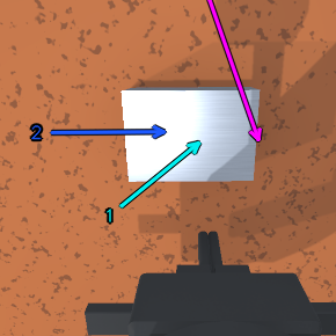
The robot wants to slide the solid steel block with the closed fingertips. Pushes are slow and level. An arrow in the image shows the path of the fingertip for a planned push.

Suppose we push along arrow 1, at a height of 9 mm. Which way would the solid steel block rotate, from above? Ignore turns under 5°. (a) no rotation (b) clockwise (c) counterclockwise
a
